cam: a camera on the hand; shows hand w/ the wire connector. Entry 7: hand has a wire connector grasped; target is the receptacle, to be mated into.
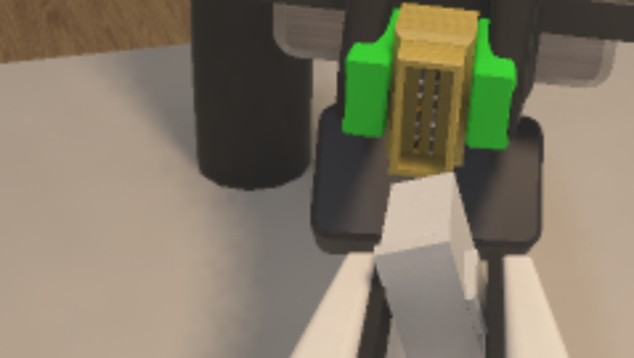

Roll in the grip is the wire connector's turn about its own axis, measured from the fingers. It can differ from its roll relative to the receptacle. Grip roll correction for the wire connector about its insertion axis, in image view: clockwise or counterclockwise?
clockwise
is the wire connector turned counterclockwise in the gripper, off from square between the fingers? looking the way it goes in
yes
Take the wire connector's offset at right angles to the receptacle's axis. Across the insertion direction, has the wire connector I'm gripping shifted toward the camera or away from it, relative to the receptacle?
It has shifted toward the camera.
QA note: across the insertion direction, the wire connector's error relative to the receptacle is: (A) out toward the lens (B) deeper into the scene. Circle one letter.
A
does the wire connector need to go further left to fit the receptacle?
yes
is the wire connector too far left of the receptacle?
no
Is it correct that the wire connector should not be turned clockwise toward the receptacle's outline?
No
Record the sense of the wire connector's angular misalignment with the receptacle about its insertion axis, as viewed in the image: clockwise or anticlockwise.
anticlockwise
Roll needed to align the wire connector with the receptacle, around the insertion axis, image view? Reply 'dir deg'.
cw 19.0
